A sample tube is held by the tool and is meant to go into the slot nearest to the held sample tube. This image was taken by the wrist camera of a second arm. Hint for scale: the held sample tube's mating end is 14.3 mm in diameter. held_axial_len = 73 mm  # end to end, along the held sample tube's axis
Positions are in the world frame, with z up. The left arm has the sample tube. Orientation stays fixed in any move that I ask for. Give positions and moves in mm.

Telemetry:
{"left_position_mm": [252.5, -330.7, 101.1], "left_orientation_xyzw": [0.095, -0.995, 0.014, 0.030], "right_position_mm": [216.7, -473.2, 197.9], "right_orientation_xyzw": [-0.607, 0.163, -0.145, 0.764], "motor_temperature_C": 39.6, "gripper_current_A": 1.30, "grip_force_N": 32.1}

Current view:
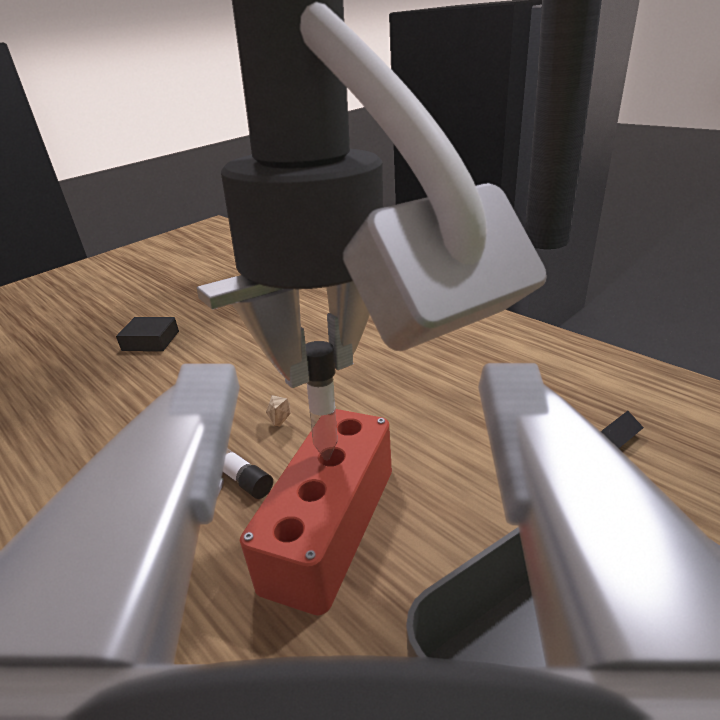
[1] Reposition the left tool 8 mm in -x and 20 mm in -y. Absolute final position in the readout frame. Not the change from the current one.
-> [244.5, -350.7, 101.1]
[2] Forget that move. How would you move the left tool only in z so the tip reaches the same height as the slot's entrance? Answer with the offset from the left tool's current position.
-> [0.0, 0.0, -0.3]
